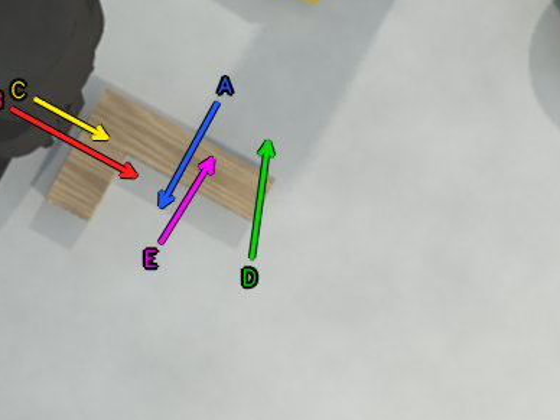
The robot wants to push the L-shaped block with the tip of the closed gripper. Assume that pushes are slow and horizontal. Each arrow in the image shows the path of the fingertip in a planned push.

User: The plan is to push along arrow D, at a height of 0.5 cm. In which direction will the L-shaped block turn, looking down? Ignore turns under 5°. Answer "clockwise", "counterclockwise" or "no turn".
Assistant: counterclockwise
